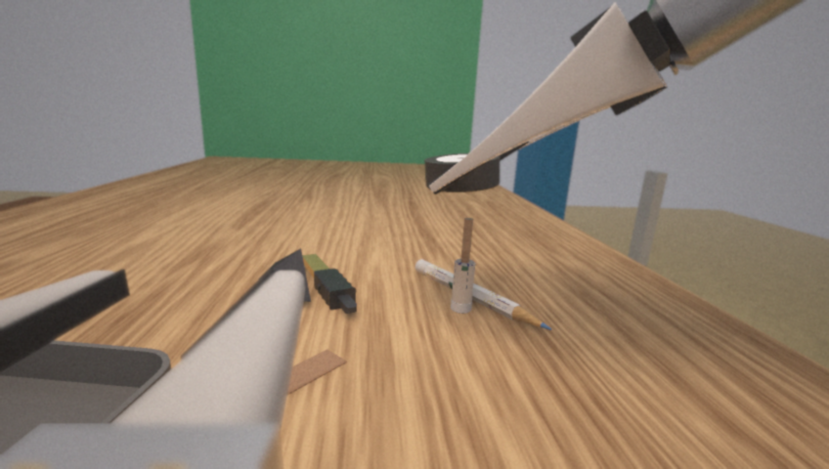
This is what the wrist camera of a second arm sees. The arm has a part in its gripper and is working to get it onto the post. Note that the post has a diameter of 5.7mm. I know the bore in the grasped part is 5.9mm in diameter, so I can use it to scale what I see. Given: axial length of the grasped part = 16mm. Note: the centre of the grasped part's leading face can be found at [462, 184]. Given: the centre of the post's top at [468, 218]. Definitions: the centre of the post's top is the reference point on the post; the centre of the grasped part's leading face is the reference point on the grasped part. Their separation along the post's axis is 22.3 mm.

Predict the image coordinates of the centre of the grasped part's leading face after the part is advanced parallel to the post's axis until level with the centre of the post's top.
[459, 221]

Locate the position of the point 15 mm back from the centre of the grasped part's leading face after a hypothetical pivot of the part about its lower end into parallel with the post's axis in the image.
[464, 158]

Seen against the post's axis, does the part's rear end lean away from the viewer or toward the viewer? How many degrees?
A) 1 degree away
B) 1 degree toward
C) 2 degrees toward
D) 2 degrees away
C

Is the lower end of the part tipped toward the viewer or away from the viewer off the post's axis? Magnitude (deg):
Away, 2 degrees

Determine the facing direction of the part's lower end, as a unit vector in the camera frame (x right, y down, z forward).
[0.06, 0.95, 0.31]

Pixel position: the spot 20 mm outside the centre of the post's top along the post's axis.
[471, 186]

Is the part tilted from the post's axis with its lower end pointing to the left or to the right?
Right

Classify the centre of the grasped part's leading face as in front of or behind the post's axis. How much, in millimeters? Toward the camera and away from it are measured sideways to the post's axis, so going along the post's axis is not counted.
Unclear from this view: probably between 14 mm in front and 2 mm in front. A closer look or another angle would help.

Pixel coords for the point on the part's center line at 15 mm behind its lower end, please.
[461, 159]
